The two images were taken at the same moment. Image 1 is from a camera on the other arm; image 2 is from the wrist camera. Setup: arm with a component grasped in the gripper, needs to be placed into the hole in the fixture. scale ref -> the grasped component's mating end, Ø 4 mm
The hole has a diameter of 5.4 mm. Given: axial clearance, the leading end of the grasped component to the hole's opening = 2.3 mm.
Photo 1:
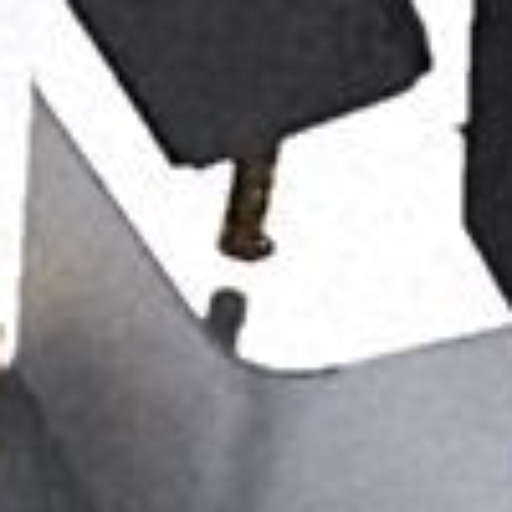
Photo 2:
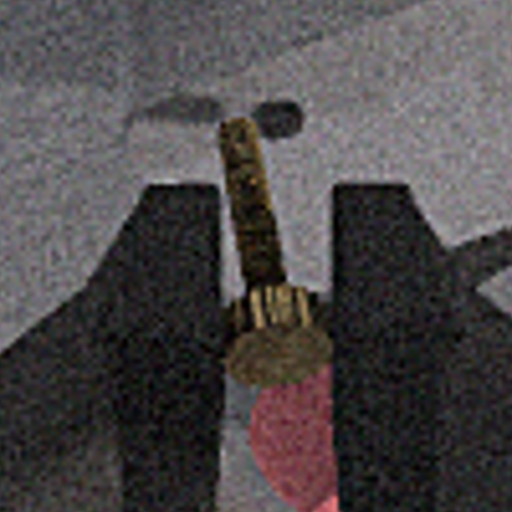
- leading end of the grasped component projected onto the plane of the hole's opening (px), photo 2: (235, 114)

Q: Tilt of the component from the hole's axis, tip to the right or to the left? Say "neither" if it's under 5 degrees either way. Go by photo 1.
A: neither
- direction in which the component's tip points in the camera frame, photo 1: [-0.11, 0.89, 0.44]
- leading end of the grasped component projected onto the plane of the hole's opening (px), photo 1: (235, 275)
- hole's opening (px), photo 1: (245, 244)

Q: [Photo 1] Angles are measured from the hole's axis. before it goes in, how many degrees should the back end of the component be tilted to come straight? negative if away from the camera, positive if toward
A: +5°

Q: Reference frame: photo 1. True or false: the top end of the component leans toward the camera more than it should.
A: False
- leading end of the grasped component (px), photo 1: (238, 252)
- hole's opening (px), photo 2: (277, 120)
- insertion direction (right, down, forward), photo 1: [-0.04, 0.86, 0.51]
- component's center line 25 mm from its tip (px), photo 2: (277, 343)
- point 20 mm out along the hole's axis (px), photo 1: (272, 39)
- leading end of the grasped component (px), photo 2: (236, 130)
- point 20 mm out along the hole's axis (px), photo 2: (294, 274)
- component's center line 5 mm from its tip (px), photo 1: (248, 199)

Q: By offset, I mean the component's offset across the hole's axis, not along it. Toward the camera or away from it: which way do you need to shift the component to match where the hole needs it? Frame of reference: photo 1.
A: Away

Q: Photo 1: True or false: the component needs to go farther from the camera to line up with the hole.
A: True
